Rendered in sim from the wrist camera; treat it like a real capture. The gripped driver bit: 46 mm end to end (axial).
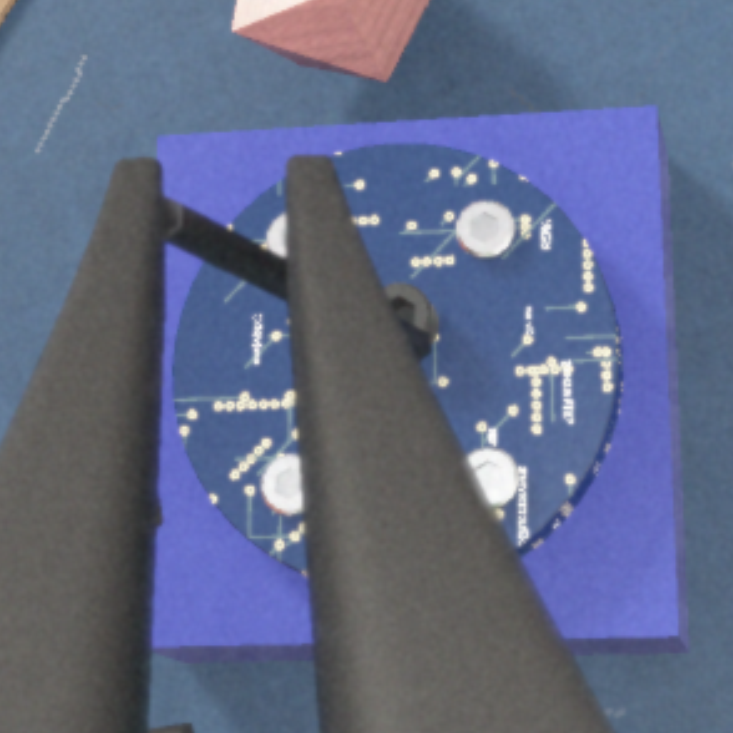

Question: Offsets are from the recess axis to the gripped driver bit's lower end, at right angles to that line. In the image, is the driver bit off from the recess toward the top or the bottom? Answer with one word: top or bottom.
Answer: bottom

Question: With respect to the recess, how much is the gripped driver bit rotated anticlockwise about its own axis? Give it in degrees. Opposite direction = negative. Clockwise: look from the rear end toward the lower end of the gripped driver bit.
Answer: 2

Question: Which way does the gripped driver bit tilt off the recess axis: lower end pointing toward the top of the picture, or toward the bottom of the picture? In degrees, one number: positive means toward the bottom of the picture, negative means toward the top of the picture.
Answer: 1

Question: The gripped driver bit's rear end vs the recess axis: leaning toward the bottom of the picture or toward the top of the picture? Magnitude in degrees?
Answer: up, 1°
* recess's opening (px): x=398, y=314
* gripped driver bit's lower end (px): x=416, y=346
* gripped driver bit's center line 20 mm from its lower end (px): x=317, y=296
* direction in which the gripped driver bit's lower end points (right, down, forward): [0.45, 0.33, 0.83]
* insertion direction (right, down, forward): [0.18, 0.34, 0.93]
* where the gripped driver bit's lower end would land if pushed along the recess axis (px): x=457, y=398
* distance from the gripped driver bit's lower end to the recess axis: 12 mm
